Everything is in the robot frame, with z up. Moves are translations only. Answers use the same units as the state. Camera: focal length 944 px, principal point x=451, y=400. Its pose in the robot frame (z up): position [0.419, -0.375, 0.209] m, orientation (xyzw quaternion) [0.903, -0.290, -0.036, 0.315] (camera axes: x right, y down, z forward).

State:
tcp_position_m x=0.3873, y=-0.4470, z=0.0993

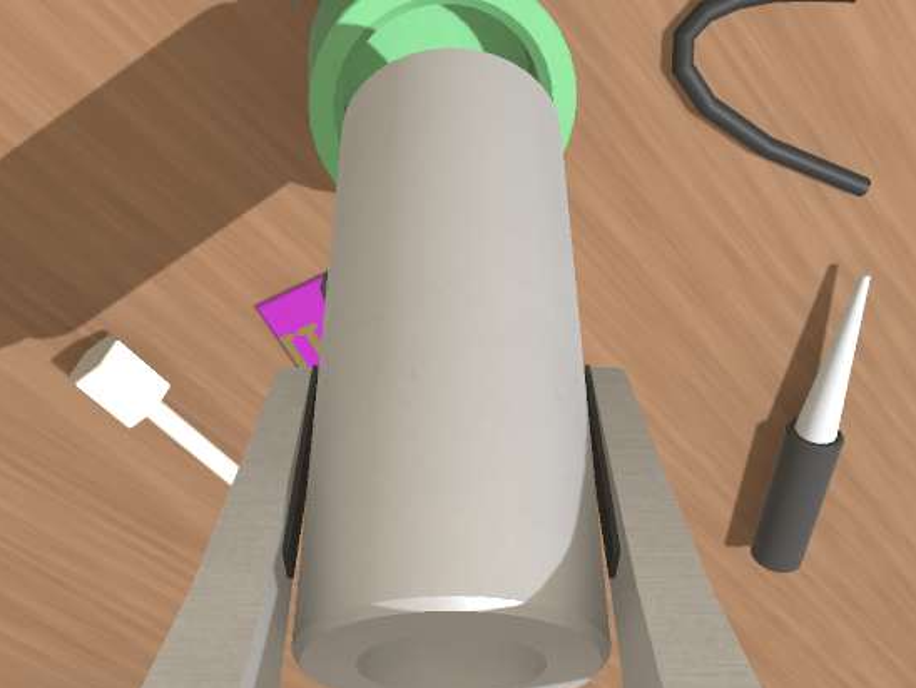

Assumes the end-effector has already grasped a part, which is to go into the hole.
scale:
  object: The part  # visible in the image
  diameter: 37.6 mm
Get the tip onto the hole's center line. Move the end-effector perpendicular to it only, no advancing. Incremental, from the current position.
x=-0.0001, y=-0.0022, z=0.0000
